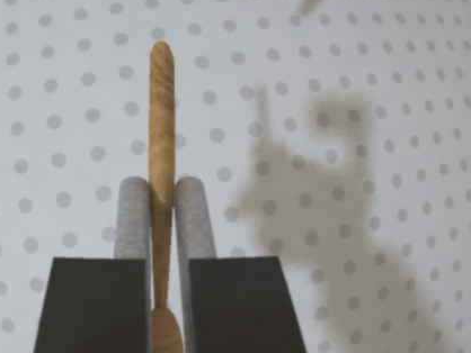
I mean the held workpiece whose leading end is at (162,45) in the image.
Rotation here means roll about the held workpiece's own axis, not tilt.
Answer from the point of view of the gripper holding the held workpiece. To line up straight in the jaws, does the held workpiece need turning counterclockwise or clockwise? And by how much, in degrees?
30.9° clockwise

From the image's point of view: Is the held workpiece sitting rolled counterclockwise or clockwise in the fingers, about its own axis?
counterclockwise

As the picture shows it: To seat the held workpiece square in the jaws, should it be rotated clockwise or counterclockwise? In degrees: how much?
30.9° clockwise

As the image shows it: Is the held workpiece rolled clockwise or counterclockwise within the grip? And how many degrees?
30.9° counterclockwise

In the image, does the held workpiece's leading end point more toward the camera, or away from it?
away
